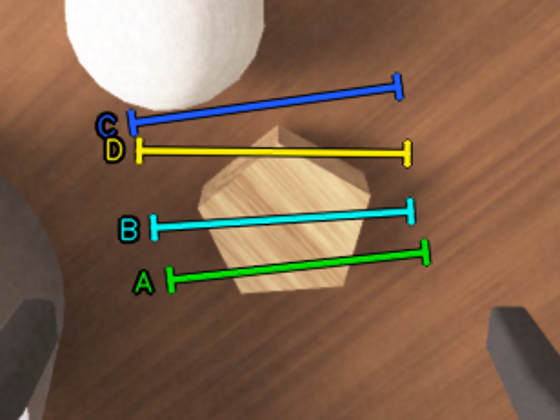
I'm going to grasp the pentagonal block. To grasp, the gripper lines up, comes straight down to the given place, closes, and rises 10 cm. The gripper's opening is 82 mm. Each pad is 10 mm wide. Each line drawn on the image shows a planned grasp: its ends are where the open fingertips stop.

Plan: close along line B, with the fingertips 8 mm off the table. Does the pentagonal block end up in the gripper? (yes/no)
yes
